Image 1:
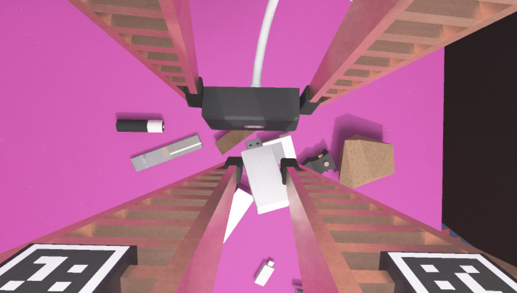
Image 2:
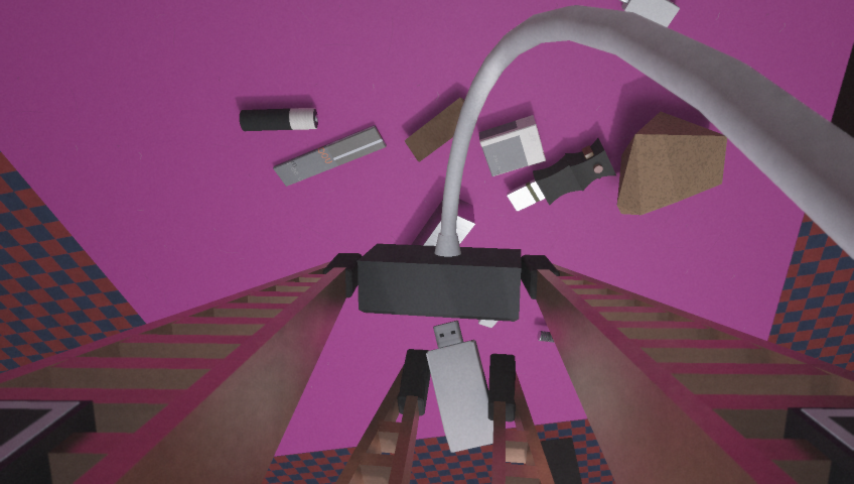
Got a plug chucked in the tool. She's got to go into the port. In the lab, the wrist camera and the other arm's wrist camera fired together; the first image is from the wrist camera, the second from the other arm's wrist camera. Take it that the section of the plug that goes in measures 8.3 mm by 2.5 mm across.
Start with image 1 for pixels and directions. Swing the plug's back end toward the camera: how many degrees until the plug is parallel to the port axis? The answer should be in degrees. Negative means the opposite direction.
-21.9

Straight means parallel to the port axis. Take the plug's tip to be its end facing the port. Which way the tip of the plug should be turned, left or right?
It should be turned to the right.

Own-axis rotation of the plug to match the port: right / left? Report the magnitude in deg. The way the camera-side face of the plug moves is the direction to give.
1.9° left

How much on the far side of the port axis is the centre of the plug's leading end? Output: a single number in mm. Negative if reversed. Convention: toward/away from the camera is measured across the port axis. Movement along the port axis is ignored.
1.2

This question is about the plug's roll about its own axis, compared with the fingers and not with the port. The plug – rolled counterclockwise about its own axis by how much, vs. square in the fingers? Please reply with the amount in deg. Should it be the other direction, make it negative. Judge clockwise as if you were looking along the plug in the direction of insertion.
3.2
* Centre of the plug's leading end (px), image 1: (252, 140)
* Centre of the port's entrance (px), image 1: (254, 126)
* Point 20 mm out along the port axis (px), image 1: (253, 166)
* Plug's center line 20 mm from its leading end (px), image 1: (263, 174)
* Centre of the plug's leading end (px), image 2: (445, 323)
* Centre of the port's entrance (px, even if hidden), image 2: (447, 303)
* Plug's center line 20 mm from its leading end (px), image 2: (461, 387)
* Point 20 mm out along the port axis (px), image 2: (446, 363)
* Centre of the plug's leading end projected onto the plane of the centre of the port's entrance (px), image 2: (445, 302)
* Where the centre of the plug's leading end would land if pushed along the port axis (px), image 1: (253, 127)
